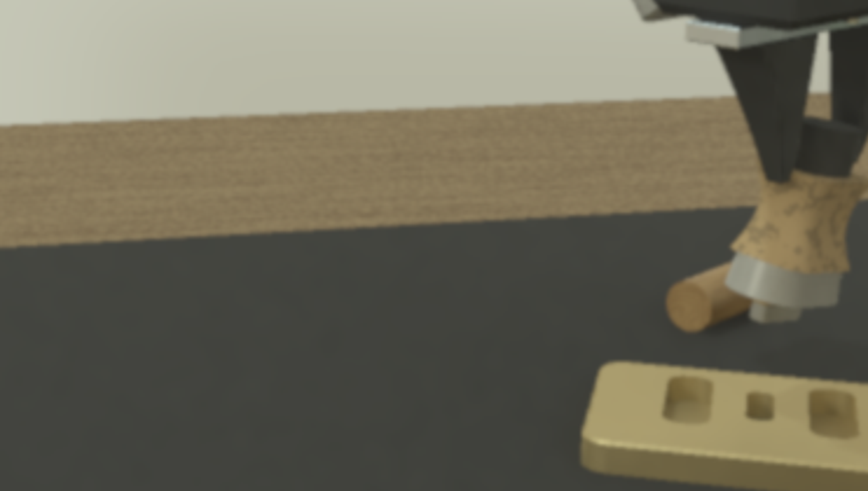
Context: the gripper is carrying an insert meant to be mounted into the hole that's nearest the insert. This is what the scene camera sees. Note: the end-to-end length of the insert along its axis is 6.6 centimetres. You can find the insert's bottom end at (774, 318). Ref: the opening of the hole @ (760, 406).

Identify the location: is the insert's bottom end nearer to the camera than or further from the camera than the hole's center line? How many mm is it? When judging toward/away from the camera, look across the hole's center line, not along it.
Unclear from this view: probably between 0 mm and 10 mm further. A closer look or another angle would help.
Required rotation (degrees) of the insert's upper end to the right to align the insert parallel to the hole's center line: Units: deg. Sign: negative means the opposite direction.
-10
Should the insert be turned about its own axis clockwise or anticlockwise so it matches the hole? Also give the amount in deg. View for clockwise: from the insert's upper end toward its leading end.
Anticlockwise, 32°
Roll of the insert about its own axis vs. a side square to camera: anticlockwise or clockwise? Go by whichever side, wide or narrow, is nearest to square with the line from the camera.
Clockwise
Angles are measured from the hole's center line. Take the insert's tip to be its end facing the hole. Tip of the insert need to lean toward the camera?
No
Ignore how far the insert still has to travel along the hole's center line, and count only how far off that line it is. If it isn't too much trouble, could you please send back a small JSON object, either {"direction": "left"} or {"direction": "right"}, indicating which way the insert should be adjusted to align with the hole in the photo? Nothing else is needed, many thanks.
{"direction": "left"}
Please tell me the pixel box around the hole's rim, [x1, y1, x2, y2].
[745, 391, 774, 420]
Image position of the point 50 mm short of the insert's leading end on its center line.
(814, 170)
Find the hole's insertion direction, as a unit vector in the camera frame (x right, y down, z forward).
[-0.01, 0.97, 0.23]
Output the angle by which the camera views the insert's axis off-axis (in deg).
78°
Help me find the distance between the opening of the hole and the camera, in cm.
66.4 cm
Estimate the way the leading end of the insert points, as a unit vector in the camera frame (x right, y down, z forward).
[-0.21, 0.96, 0.20]
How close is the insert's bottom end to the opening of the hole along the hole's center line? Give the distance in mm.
29 mm
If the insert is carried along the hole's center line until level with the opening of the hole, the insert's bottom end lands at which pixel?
(767, 401)
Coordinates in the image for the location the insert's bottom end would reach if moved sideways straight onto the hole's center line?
(766, 321)
